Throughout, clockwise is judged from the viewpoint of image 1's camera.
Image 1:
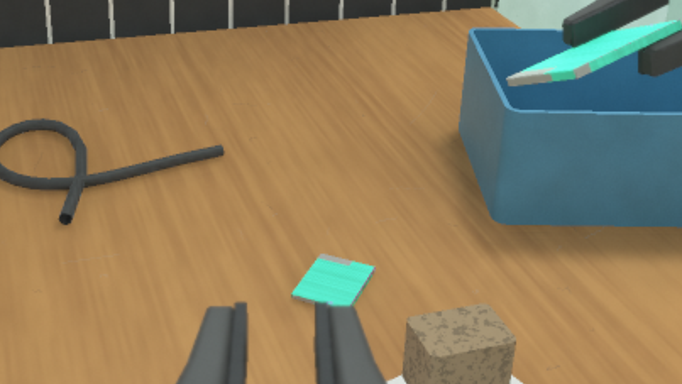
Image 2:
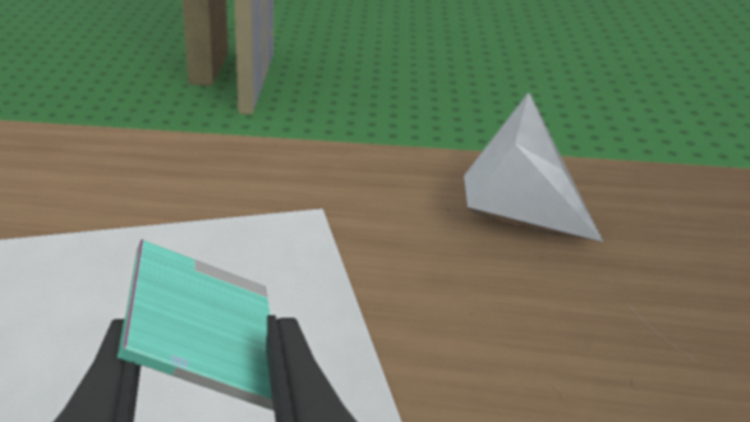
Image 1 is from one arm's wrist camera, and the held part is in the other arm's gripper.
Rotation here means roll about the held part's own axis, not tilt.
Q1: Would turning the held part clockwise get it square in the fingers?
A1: Yes
